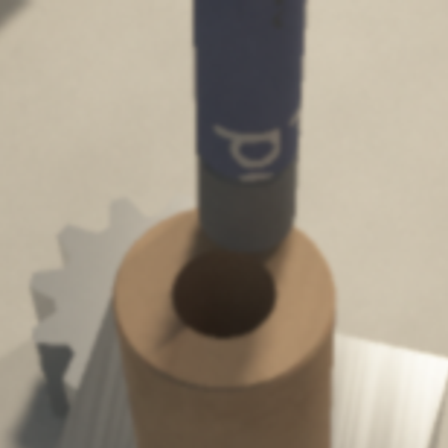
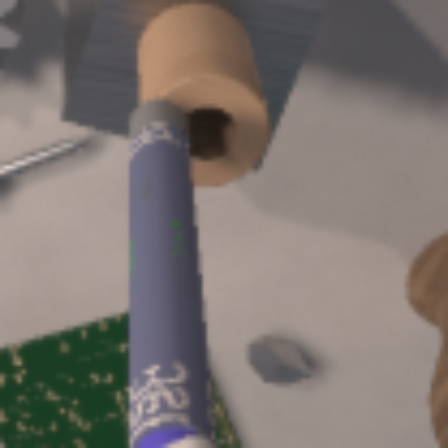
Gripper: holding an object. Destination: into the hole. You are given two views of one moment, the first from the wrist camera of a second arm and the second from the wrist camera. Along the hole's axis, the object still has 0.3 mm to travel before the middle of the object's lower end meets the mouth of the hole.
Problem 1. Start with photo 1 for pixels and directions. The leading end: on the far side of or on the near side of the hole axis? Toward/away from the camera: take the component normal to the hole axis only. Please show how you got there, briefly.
Photo 1: leading end at (246, 219), hole at (224, 294)
Photo 2: leading end at (158, 122), hole at (207, 133)
Let g be the gap along the axis, d the offset away from photo 1's camera, and s the offset to the right in photo 1
s ≈ 2.6 mm
In photo 1 it looks 6.7 mm out along the axis: 0.62 g + 0.79 d - 0.01 s = 6.7
In photo 2 it looks -7.7 mm across the axis (right is positive): -0.99 d + 0.16 s = -7.7
Solving: g = 0.4 mm, d = 8.2 mm
So: far side
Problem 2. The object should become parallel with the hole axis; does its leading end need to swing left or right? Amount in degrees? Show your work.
Leading end at (246, 219)
20 mm back along its center line: (248, 50)
If it were straight, that would be at (239, 55)
The difference has a component of 9.8 px right
At about 11.68 px/mm, that's 9.8 / 11.68 = 0.8 mm
Its back end leans asin(0.8 / 20) = 2° that way, so its leading end points left
So: right, 2°
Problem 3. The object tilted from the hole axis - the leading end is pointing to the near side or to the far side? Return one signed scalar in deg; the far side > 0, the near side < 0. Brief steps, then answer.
If it were straight, the object would be seen about 40° from end-on
It's seen about 42° from end-on
Its back end leans 42 - 40 = 2° to the far side, so its leading end points to the near side
So: -2
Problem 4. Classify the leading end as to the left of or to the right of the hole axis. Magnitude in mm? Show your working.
Leading end at (246, 219), hole at (224, 294)
Gap along the axis ≈ 0.3 mm
Pushed straight in, it lands at (246, 222)
Its miss has a component of 26.5 px right
Scale that way ≈ 10.32 px/mm
Offset = 26.5 / 10.32 = 2.6 mm
So: right, 2.6 mm
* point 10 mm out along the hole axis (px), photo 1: (219, 221)
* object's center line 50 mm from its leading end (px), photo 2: (166, 291)
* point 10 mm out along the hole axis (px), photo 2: (212, 164)
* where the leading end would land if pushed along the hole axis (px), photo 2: (158, 121)
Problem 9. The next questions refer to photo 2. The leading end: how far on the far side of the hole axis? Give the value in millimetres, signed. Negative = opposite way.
-3.5
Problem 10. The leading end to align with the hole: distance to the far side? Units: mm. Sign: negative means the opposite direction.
3.5
